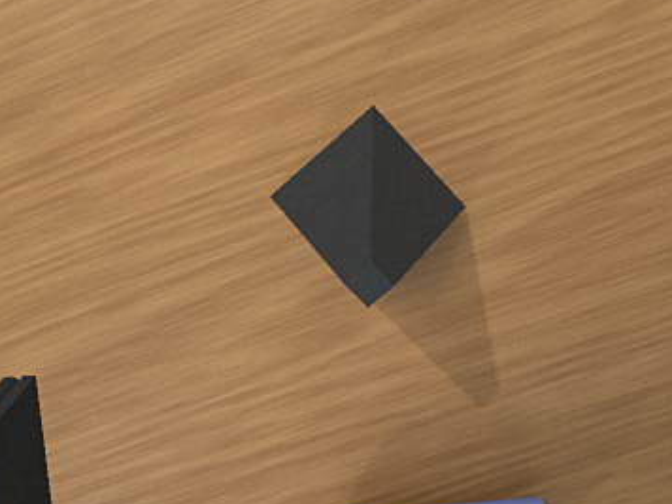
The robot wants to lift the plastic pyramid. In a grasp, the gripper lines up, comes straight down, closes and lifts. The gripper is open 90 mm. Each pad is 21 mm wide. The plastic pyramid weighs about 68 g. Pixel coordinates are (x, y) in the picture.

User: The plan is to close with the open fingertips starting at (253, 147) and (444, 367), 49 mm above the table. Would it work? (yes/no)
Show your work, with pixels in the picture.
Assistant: Way in: clear.
The fingers overlap it by 22 mm from their tips.
Width at the pads: 22 mm
Once gripped, the pads press on it about 15° from head-on.
Weight: about 68 g
Center of mass: (368, 221), 4 mm horizontally from the middle of where it's gripped
The pads can hold that.
Answer: yes
